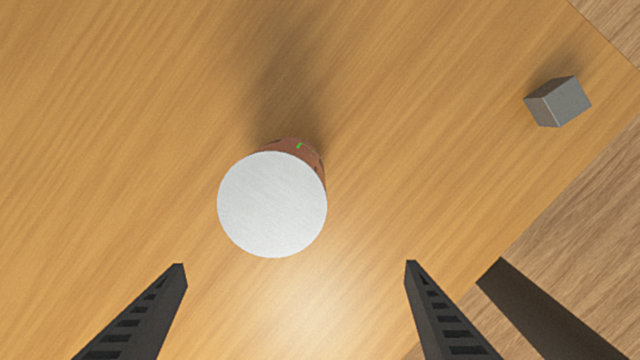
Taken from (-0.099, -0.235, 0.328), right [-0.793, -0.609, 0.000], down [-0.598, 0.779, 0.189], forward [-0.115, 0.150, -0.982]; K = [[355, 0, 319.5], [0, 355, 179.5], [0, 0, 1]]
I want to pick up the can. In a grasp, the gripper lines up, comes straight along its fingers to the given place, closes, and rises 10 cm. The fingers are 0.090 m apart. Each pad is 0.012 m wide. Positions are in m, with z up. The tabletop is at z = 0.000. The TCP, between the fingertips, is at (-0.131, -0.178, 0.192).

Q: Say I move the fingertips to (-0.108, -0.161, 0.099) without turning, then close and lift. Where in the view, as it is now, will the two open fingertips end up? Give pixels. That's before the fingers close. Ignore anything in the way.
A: (194, 211) and (329, 209)

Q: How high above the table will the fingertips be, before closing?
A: 0.099 m

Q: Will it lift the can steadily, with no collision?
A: Yes
